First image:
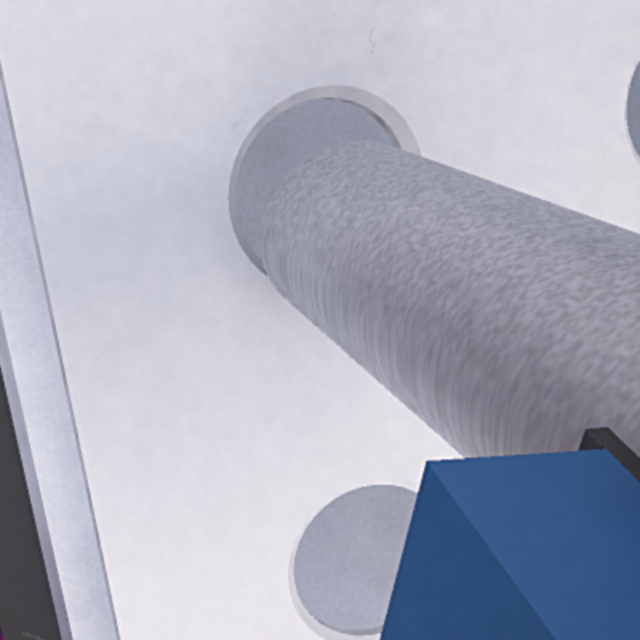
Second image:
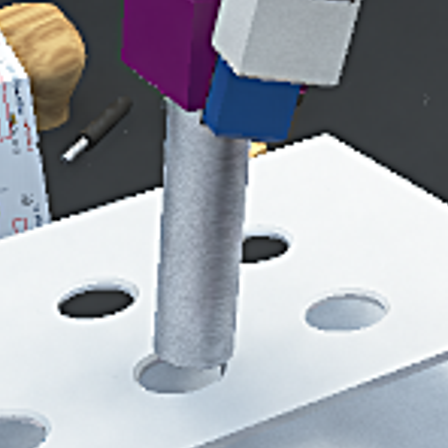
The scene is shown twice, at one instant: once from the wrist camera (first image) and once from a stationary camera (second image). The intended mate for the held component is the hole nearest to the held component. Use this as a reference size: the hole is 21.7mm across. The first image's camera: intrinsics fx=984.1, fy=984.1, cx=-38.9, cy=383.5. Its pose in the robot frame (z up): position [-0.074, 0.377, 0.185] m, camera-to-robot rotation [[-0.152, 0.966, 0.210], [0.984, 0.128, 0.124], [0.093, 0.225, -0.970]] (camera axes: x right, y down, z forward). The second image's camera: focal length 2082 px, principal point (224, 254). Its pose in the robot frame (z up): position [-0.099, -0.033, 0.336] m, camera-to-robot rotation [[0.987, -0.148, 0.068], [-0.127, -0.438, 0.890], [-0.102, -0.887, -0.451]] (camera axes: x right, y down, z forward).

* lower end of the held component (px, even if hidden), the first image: (344, 228)
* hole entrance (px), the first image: (326, 190)
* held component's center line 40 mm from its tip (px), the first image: (539, 345)
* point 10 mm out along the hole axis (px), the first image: (367, 193)
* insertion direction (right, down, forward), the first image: [-0.09, -0.23, 0.97]
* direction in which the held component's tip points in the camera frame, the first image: [-0.03, -0.38, 0.92]
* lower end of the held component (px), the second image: (193, 352)
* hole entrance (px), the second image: (179, 369)
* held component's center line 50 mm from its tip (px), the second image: (205, 177)
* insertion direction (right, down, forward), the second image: [0.10, 0.89, 0.45]
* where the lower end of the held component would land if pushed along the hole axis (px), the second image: (194, 364)
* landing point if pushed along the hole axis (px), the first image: (330, 226)
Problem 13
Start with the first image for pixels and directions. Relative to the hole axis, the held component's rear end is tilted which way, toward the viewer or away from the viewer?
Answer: toward
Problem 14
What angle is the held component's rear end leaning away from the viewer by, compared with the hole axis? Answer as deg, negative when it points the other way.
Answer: -2
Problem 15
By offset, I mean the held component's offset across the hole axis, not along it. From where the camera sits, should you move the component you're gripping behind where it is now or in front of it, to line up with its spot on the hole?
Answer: In front
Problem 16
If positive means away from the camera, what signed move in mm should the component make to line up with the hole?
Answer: -1 mm
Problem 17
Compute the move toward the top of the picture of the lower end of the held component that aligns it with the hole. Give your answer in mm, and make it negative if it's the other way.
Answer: 4
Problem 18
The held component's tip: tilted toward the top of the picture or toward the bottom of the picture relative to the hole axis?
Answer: up
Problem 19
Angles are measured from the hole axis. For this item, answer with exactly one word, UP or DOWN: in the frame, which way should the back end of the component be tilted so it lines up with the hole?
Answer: UP
